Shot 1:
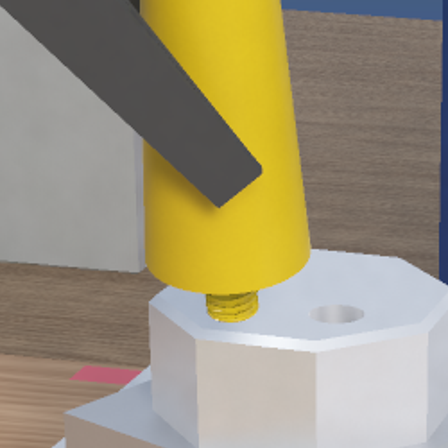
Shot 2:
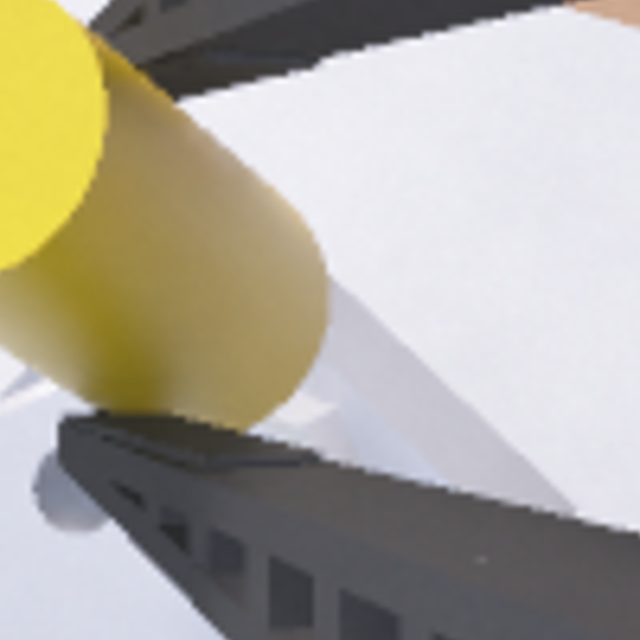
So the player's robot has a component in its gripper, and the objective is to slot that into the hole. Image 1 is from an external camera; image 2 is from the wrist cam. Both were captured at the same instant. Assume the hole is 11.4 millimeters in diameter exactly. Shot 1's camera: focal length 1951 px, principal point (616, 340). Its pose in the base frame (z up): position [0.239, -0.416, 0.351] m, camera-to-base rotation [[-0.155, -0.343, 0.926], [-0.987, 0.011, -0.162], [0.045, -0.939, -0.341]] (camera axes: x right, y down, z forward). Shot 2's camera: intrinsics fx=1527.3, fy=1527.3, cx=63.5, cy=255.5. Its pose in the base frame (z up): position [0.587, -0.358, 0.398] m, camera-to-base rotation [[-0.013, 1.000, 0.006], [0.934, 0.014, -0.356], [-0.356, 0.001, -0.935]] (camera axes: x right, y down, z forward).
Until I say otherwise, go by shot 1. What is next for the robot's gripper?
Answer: Tilt the component's tail end 2° to the right and 12° away from the viewer, pivoting on its tip. Shift the component 20.1 mm to the right and 21.9 mm away from the viewer. Then guide it straight in.
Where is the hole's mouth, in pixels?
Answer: (336, 314)
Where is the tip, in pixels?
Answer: (232, 310)
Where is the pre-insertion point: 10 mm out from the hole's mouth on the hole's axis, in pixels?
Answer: (336, 267)
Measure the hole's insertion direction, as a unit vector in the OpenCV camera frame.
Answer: [-0.05, 0.94, 0.34]
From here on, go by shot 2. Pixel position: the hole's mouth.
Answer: (75, 489)
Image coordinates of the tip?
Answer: (214, 320)
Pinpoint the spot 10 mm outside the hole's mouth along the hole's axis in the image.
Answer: (46, 501)
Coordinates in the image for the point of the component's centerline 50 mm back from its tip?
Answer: (83, 223)
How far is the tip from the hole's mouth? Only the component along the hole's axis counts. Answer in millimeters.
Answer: 8.7 mm
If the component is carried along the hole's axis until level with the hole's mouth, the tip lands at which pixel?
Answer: (233, 317)
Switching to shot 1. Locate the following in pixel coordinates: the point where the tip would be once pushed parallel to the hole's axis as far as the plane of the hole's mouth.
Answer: (233, 353)
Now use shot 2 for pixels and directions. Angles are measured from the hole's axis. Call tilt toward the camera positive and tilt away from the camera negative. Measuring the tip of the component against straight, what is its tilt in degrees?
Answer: -6°
